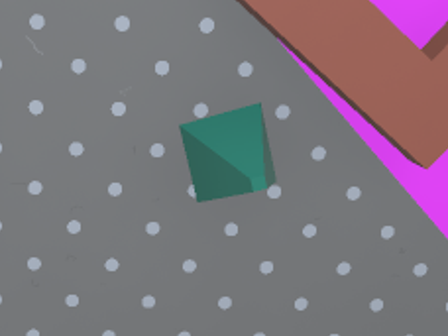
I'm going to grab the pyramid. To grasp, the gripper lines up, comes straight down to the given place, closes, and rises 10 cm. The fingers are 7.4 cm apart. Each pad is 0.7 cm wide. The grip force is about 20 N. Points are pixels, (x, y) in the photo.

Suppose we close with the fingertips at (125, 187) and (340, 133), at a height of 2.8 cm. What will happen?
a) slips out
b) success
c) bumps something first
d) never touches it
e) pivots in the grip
b
